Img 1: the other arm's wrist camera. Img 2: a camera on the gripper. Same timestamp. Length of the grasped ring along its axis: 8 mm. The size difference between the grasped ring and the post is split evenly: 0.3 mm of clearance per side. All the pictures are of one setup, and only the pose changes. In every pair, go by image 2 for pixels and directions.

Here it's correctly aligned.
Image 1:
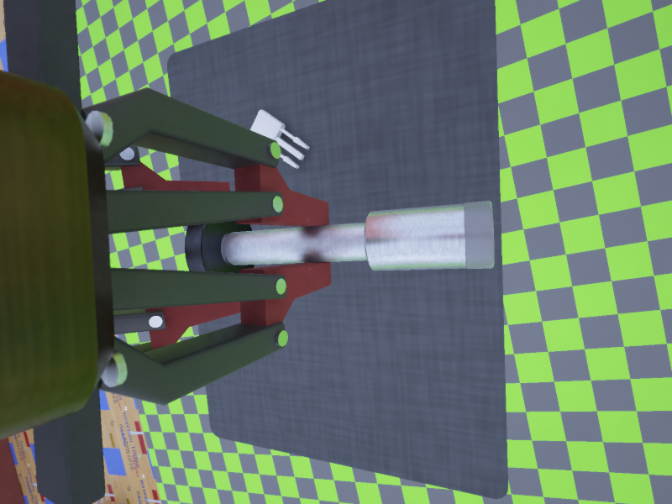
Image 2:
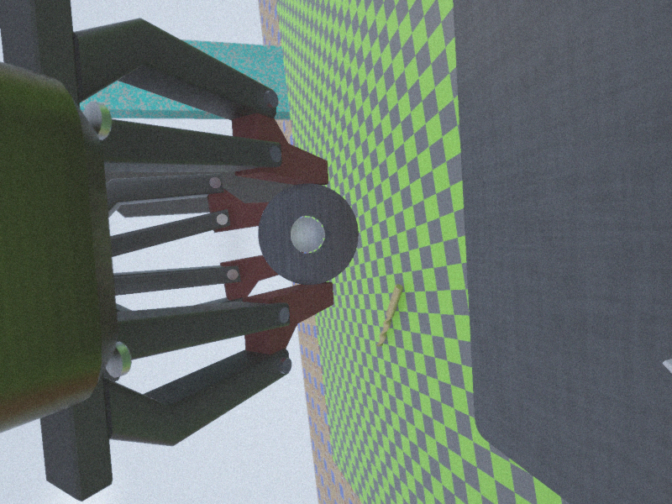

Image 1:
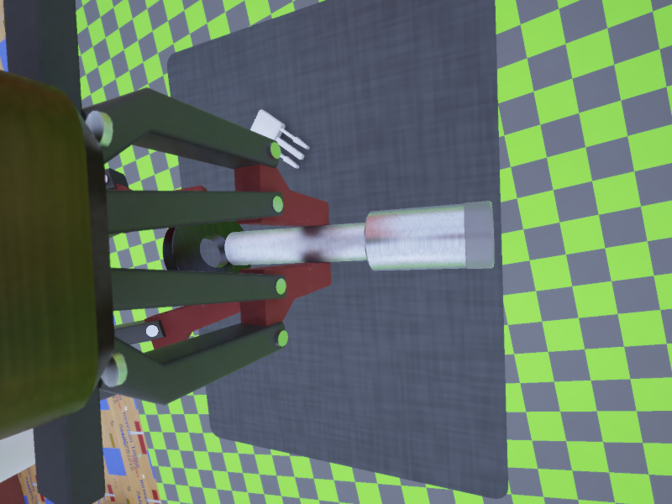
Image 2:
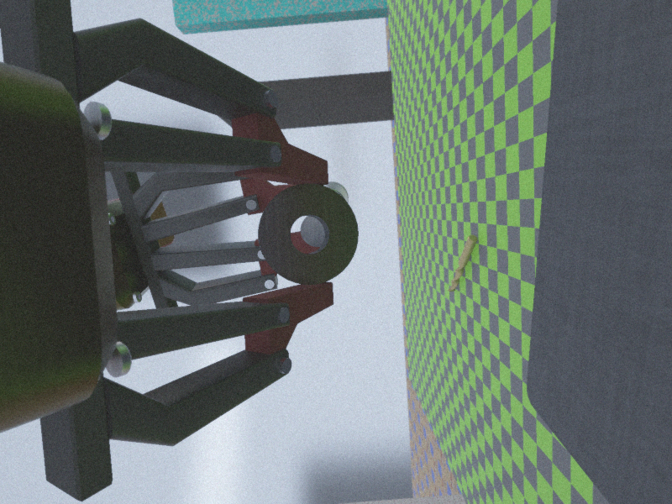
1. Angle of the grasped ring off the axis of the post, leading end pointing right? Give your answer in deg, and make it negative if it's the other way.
-16.2

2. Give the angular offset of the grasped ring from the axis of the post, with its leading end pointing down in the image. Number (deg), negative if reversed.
13.0

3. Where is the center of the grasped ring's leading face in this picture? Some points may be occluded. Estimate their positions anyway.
(306, 234)

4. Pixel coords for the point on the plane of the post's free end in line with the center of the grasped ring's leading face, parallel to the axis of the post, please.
(308, 230)

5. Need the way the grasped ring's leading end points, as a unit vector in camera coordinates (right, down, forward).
[-0.23, -0.06, 0.97]
